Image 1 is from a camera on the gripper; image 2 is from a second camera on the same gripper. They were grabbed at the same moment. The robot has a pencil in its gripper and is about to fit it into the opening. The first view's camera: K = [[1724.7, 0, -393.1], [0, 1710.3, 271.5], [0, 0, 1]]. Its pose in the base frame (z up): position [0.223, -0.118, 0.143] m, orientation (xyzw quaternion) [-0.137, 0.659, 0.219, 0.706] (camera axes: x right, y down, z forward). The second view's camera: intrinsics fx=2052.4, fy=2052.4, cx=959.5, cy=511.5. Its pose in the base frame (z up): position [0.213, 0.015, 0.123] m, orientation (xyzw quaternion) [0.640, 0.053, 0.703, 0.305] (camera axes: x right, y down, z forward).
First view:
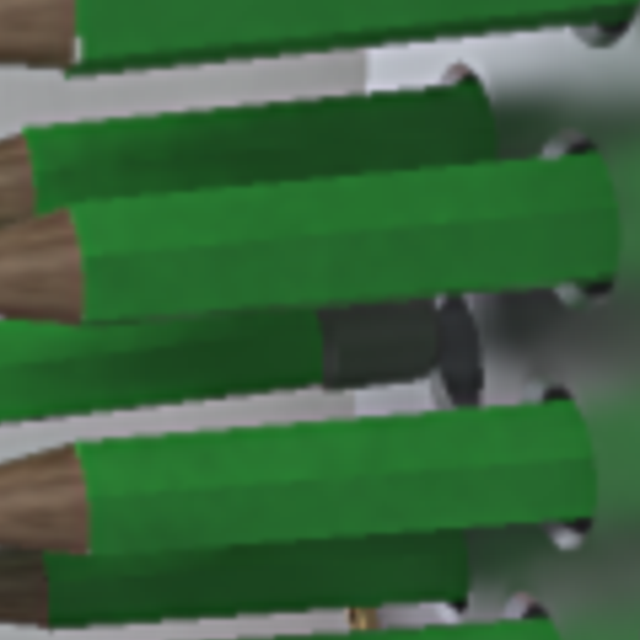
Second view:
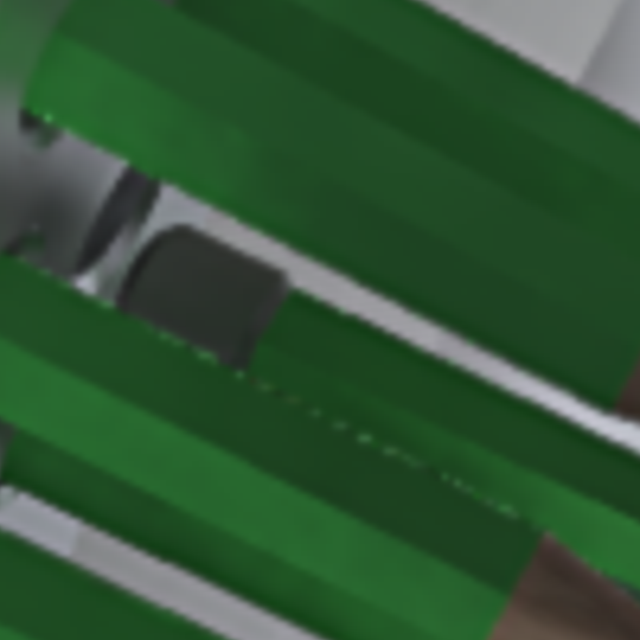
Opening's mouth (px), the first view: (450, 355)
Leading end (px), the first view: (425, 321)
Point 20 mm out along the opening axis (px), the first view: (191, 378)
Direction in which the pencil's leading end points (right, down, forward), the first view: [0.99, -0.13, -0.11]
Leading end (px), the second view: (138, 280)
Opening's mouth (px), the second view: (125, 213)
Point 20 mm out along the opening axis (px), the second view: (412, 364)
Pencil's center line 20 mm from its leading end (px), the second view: (427, 418)
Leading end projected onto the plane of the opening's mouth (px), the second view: (103, 262)
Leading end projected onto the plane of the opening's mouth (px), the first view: (456, 318)
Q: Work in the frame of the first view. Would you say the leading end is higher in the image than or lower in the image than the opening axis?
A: Higher
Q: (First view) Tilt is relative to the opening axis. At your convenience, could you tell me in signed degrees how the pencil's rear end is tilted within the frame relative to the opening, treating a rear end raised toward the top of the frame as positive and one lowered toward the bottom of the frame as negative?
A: -2°
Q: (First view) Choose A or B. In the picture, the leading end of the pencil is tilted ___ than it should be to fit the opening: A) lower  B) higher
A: B
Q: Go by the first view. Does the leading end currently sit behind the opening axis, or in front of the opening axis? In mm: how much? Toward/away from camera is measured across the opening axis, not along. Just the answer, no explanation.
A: 2.1 mm in front
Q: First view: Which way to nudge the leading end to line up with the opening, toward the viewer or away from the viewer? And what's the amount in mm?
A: 2.1 mm away
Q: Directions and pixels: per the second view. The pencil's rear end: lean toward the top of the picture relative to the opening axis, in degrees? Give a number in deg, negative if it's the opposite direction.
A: 2
